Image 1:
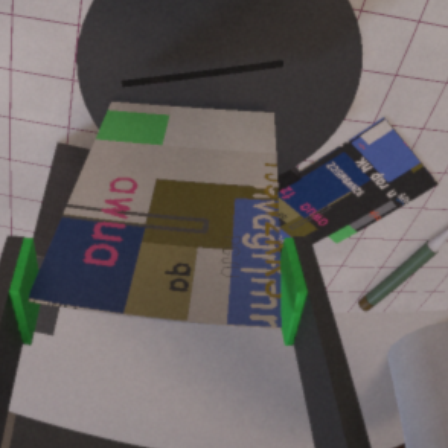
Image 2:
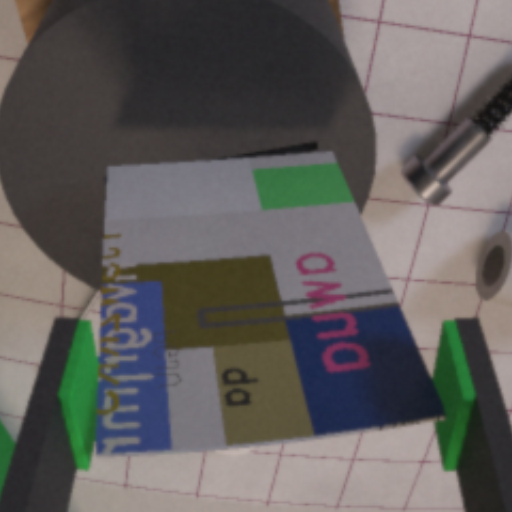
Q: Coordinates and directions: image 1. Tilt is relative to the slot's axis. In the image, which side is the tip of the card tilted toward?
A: Right

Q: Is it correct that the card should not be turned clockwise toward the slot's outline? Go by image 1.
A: Yes

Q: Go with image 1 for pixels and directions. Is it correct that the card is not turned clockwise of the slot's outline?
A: No

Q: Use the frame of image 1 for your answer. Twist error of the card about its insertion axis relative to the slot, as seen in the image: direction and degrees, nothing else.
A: clockwise 10°

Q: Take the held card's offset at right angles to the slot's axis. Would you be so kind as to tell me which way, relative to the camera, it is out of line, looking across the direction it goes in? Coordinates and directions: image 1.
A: Away from the camera

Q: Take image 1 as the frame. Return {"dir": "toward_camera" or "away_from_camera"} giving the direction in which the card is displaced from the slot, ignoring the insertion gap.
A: {"dir": "away_from_camera"}

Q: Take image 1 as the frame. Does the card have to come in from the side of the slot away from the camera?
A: Yes

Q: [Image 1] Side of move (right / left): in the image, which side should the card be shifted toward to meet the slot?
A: Right

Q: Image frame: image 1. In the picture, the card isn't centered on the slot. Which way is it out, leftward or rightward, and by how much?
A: Leftward, 3.3 mm

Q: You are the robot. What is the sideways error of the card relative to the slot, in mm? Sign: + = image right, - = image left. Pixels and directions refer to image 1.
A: -3.3 mm
